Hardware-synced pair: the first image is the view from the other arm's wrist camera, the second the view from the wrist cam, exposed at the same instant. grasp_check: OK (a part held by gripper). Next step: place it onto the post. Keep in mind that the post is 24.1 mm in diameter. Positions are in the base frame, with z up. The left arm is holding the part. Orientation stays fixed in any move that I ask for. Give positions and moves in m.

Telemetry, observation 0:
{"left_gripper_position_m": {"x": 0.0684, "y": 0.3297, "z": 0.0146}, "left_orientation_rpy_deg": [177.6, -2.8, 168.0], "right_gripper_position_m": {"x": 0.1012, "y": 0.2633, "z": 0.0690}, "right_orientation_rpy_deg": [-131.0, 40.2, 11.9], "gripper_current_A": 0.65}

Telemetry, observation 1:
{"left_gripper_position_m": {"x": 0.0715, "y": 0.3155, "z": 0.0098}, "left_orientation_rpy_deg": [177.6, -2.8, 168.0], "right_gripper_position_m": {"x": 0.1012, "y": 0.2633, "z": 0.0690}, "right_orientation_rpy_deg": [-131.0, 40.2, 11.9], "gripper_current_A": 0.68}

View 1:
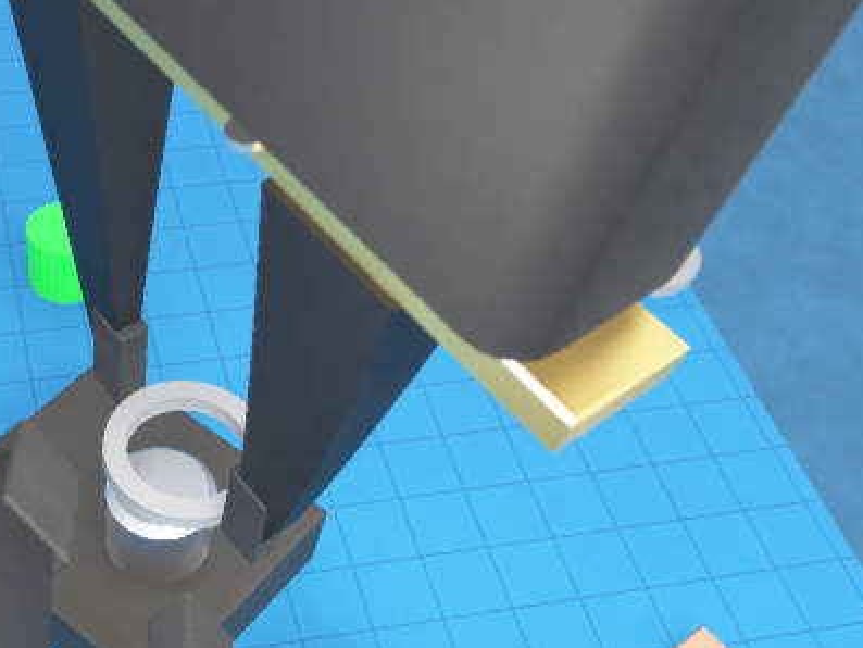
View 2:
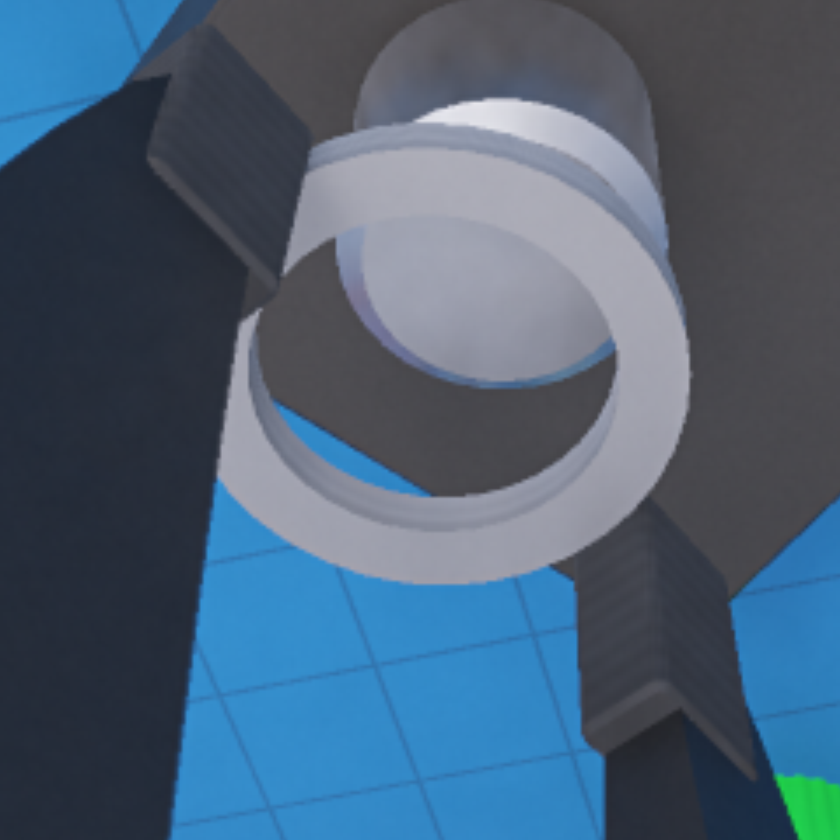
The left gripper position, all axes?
{"x": 0.0715, "y": 0.3155, "z": 0.0098}
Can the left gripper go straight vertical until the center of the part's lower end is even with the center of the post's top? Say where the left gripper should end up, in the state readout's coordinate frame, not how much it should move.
{"x": 0.0715, "y": 0.3155, "z": 0.0036}
